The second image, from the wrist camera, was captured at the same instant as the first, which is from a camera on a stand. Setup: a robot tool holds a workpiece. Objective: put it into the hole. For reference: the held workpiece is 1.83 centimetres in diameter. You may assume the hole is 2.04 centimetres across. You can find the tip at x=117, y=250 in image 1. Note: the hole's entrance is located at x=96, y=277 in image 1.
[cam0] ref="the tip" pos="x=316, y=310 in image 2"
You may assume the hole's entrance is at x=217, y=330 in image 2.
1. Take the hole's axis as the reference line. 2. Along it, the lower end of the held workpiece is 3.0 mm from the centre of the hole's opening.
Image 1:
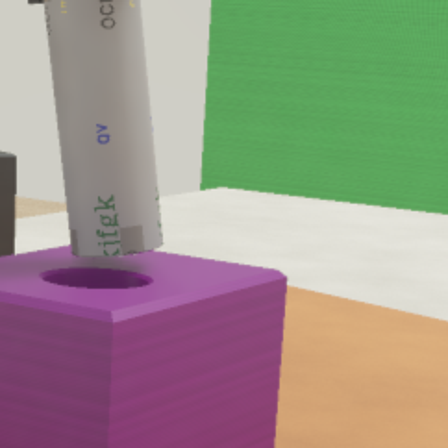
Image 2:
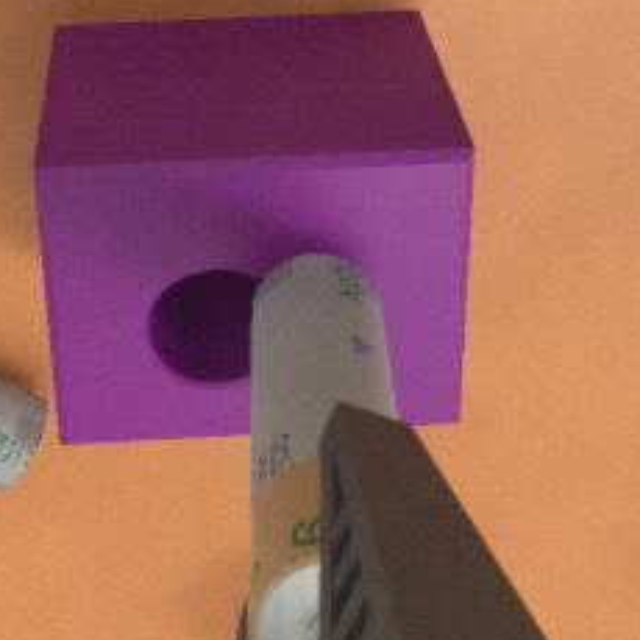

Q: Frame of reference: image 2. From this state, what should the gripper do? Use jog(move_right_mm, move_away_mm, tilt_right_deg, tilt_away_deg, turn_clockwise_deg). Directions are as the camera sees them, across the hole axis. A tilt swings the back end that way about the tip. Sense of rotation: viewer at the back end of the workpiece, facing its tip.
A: jog(-14.6, 3.8, 3, 8, 0)
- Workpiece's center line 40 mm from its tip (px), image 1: x=96, y=41
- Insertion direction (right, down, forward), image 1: [-0.05, 0.96, 0.29]
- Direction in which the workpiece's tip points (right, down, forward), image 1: [0.10, 0.96, 0.27]
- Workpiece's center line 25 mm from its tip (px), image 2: x=323, y=407
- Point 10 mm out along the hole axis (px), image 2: x=220, y=374
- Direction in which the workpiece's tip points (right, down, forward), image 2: [0.01, -0.30, 0.95]
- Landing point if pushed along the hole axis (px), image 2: x=314, y=297
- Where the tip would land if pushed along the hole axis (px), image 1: x=117, y=265

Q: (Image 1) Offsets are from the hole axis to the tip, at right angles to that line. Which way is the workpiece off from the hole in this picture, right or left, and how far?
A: Right, 4 mm

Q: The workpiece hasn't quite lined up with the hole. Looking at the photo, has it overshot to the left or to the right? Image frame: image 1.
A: It has overshot to the right.
